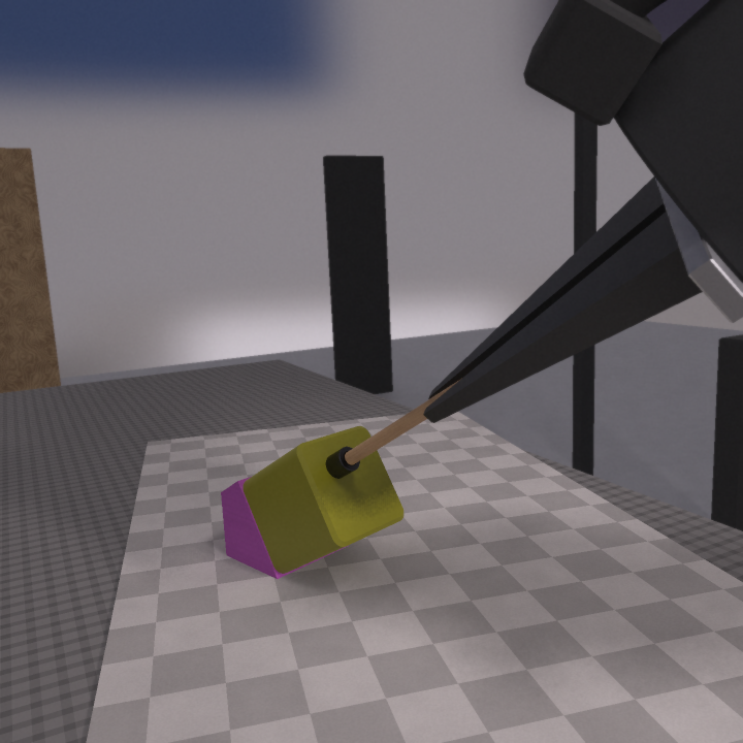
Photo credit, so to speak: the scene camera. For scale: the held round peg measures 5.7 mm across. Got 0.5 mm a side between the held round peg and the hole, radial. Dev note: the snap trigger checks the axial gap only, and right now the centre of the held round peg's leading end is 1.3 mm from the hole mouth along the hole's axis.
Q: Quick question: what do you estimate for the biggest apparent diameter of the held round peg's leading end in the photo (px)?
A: 14
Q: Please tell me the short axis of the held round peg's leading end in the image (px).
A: 10
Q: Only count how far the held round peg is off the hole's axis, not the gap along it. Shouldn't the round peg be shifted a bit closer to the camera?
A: No
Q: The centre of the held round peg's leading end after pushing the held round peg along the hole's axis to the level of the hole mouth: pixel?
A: (348, 459)
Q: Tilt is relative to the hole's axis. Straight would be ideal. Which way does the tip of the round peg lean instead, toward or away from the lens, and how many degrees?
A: Toward the lens, 3°
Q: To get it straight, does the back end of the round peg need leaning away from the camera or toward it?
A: Toward the camera
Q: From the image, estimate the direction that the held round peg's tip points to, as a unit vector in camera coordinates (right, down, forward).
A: [-0.62, 0.46, 0.64]
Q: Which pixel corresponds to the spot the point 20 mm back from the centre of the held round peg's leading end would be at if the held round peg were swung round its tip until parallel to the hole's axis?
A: (379, 441)
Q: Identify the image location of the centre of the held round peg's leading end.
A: (349, 458)
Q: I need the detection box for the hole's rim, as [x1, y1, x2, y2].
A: [343, 450, 356, 465]
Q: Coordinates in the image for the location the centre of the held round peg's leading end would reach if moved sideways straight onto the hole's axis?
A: (351, 457)
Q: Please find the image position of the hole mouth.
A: (350, 458)
